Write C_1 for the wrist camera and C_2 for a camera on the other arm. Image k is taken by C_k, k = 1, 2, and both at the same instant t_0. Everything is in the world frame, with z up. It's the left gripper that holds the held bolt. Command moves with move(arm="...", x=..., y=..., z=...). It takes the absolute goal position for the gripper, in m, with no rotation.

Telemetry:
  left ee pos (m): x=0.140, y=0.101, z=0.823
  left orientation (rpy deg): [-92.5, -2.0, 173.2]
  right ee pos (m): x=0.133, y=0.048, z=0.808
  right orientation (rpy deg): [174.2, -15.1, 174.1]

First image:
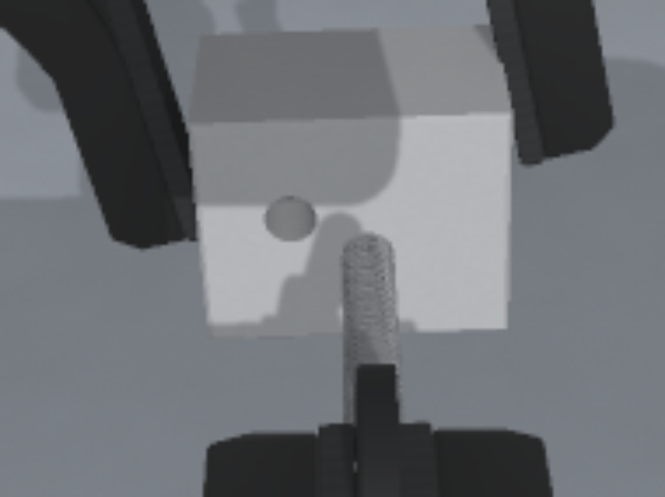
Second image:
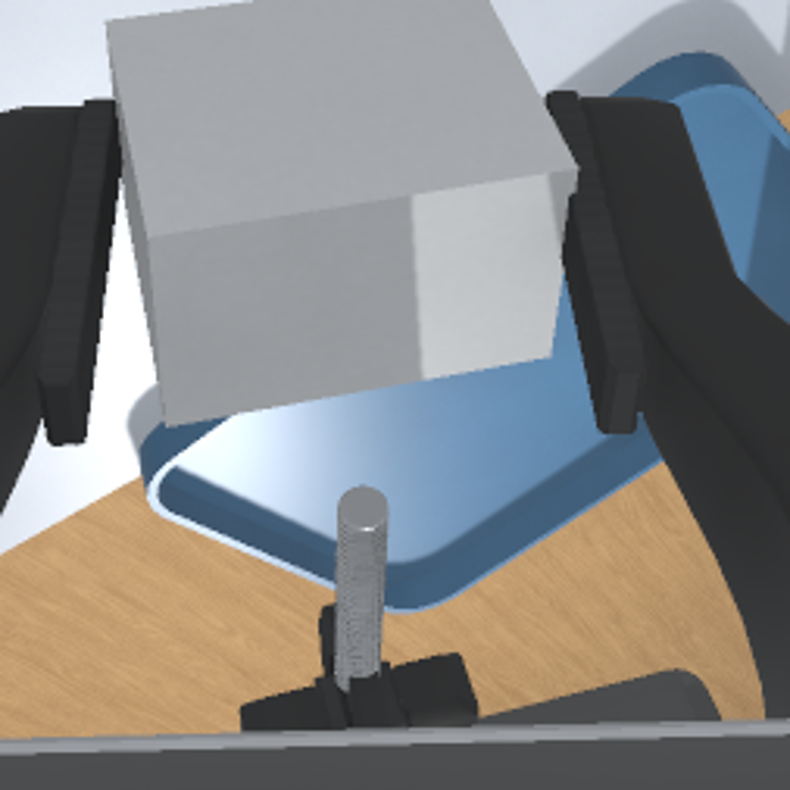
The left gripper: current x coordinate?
0.140
